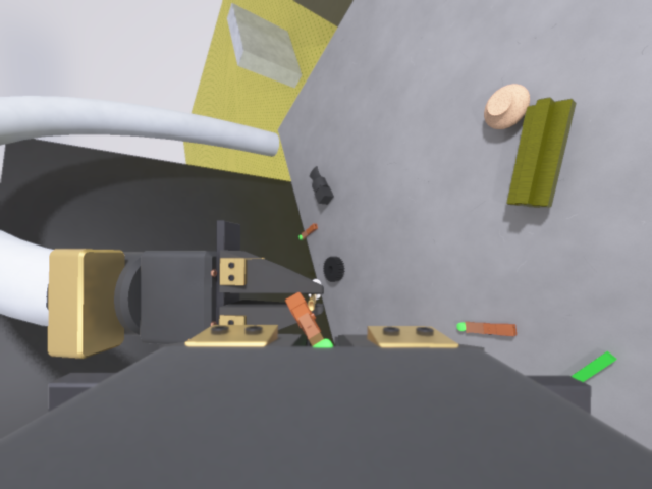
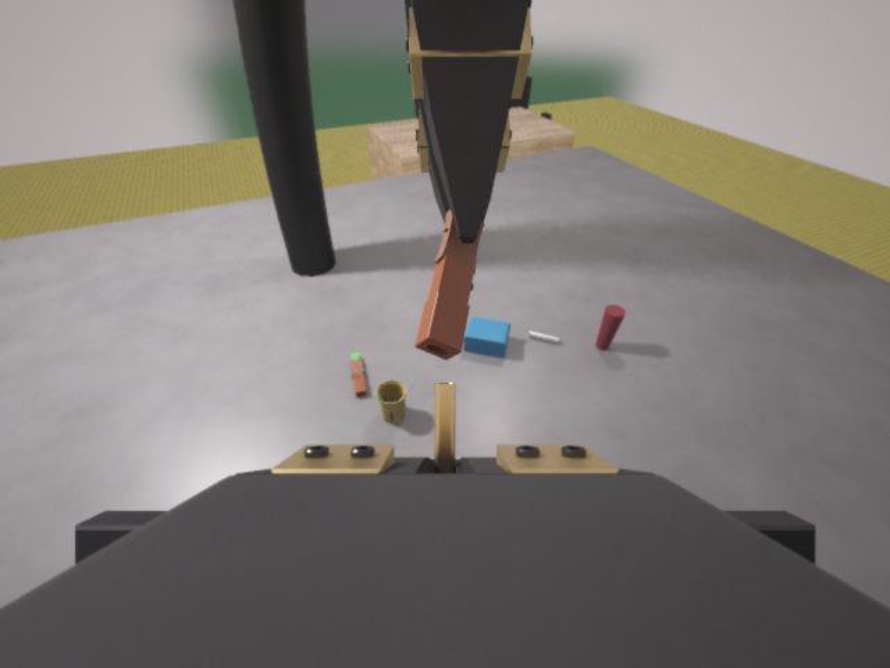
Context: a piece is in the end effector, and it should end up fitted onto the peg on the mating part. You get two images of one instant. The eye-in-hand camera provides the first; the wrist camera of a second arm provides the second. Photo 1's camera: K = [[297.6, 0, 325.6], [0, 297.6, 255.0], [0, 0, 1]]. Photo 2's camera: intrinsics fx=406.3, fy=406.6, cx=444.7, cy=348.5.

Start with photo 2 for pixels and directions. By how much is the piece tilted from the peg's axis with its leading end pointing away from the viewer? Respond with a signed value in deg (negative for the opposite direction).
-16

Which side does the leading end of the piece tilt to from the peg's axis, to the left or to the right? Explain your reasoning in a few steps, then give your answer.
Leading end at (437, 350)
30 mm back along its center line: (455, 267)
If it were straight, that would be at (438, 252)
The difference has a component of 17.4 px to the right
At about 3.18 px/mm, that's 17.4 / 3.18 = 5.5 mm
Its tail end leans asin(5.5 / 30) = 11° that way, so its leading end points to the left
Answer: left

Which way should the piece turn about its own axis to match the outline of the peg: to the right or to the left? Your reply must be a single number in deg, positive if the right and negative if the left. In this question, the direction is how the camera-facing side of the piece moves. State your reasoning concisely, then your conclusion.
Across its leading end, its midline runs from (420, 342) to (454, 357)
Matched to the peg, that would run from (418, 346) to (457, 353)
So it's rolled about 29° to the right
Answer: -29

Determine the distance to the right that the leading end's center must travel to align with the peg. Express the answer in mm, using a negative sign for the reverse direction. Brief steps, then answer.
Leading end at (437, 350), peg at (445, 382)
Gap along the axis ≈ 8.9 mm
Pushed straight on, it lands at (437, 380)
Its miss has a component of 7.6 px to the left
Scale that way ≈ 3.36 px/mm
Offset = 7.6 / 3.36 = 2.3 mm
Answer: +2.3

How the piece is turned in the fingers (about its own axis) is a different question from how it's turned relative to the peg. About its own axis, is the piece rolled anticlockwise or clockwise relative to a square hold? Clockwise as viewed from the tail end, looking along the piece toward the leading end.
anticlockwise

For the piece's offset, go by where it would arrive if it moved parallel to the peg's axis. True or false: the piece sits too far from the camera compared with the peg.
False

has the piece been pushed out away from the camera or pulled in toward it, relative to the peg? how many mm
pulled in toward the camera, 7.4 mm
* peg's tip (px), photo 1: (311, 305)
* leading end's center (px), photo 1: (297, 304)
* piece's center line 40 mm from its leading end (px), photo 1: (314, 335)
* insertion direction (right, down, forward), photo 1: [-0.01, 0.00, 1.00]
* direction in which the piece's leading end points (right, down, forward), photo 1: [-0.28, -0.18, 0.94]
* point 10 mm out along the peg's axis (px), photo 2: (445, 350)
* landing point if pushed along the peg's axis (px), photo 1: (298, 301)

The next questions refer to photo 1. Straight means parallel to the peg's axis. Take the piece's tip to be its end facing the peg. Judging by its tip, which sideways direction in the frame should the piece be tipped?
Right
